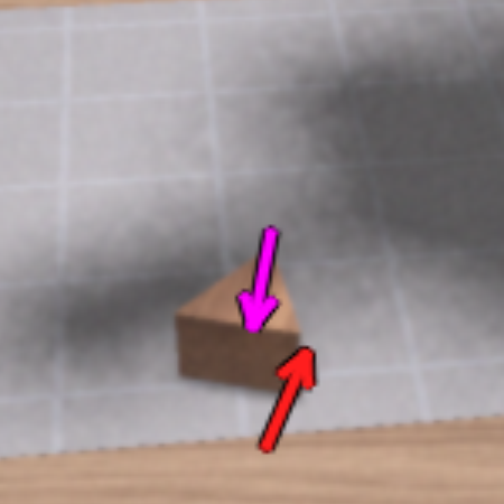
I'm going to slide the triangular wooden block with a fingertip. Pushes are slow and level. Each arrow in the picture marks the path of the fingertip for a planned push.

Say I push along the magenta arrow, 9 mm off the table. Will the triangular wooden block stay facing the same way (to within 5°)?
No.
